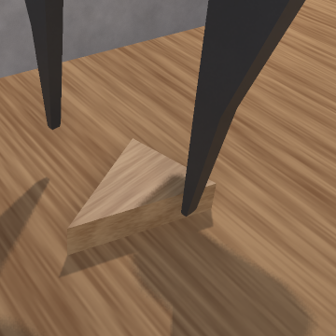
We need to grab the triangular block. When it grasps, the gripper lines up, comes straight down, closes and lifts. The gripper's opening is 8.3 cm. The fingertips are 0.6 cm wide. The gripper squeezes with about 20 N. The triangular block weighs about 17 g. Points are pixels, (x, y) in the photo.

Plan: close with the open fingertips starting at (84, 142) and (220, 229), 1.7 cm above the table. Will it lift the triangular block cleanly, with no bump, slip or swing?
No.
